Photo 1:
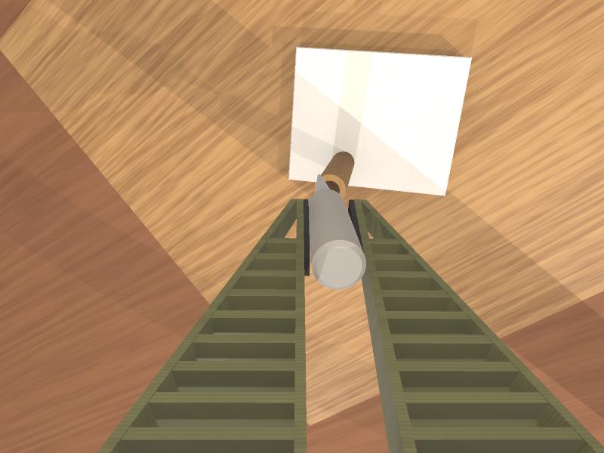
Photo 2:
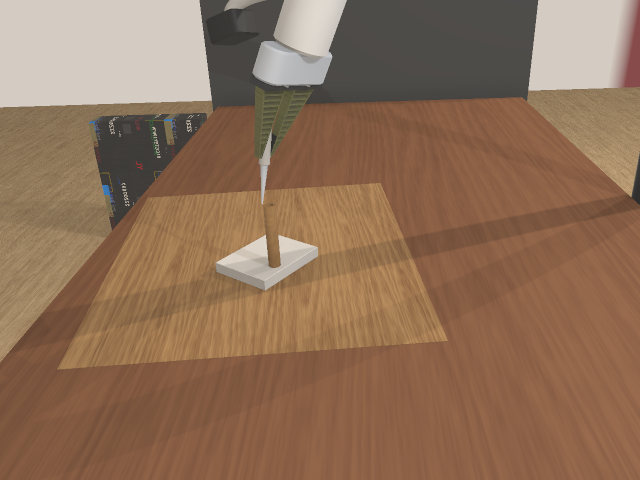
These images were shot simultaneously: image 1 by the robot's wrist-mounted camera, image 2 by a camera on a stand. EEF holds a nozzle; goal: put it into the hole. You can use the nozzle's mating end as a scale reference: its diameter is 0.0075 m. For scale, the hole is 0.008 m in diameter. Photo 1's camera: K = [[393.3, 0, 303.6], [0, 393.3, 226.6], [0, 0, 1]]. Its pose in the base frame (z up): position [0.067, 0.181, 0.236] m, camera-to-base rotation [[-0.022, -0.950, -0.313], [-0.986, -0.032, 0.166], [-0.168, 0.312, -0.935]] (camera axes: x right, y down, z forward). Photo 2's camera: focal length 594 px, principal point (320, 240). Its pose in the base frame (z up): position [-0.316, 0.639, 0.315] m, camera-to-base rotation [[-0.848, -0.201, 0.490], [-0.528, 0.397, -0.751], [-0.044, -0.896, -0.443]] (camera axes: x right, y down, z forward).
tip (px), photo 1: (319, 176)
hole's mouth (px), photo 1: (329, 190)
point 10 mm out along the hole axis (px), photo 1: (327, 196)
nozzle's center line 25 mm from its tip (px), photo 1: (322, 192)
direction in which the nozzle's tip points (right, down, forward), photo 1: [-0.01, -0.35, 0.94]
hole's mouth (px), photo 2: (269, 204)
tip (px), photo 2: (262, 203)
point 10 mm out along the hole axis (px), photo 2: (268, 195)
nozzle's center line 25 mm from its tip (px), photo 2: (263, 179)
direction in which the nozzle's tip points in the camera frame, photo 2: [-0.08, 0.94, 0.32]
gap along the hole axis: 1.8 mm
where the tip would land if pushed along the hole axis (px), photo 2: (262, 205)
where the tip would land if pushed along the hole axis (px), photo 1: (319, 175)
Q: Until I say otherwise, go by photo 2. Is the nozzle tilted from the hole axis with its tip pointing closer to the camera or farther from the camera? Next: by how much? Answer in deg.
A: 7 deg closer
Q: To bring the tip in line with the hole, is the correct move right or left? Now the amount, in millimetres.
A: 7.3 mm right
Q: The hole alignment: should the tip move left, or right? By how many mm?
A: 7.3 mm right
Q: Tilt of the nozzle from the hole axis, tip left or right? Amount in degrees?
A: 8 deg left
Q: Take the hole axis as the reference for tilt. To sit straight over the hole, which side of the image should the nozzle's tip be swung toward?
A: Right
